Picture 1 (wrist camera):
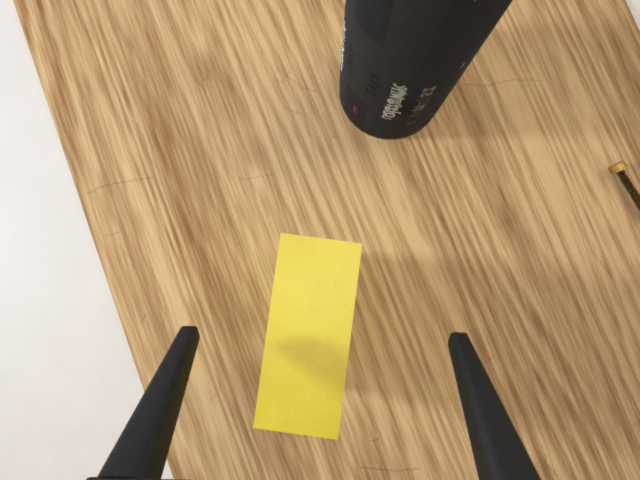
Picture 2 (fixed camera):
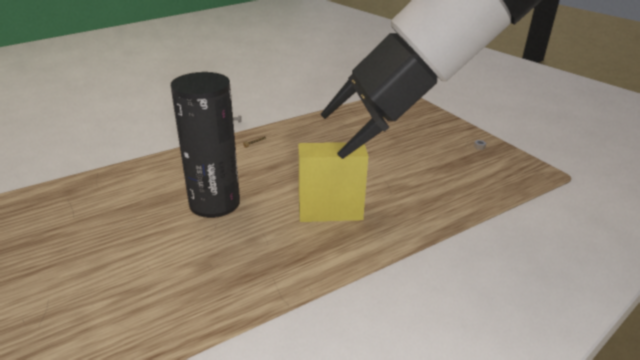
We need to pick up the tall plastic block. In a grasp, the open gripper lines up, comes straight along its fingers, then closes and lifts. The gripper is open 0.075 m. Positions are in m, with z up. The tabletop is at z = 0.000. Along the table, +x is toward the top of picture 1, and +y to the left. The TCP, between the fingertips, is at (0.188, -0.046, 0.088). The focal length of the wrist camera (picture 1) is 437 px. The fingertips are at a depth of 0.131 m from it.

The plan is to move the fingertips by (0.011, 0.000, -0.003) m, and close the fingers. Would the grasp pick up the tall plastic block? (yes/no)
no
